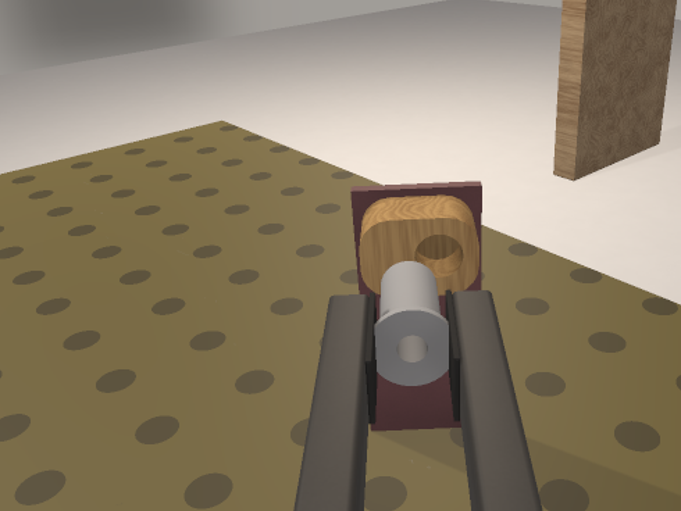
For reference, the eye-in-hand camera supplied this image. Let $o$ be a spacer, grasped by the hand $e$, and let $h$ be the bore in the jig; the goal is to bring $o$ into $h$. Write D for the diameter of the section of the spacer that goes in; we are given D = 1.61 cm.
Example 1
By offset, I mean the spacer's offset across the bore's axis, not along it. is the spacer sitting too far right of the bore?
no
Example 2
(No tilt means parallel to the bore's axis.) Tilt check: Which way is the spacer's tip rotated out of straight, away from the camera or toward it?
The tip is rotated 2.7° away from the camera.
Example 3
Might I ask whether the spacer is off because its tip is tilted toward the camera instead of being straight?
No
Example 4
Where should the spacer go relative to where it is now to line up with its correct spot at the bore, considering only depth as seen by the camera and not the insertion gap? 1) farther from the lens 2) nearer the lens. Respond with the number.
1
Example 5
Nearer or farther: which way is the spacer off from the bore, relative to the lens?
Nearer
